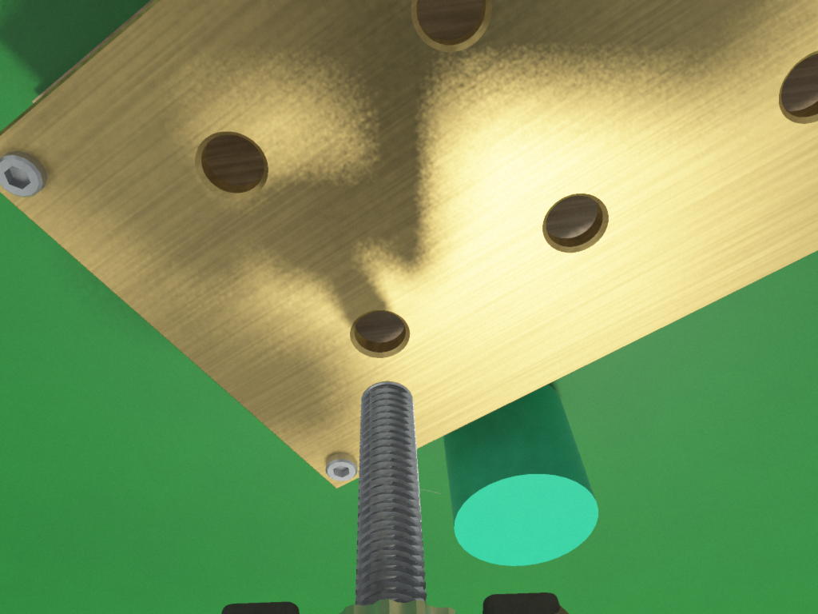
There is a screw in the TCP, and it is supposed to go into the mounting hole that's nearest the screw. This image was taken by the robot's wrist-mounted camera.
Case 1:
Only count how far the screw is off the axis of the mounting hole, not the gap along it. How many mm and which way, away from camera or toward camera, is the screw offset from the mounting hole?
1 mm away from the camera.

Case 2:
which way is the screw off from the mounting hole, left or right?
right

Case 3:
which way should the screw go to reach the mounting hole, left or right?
left
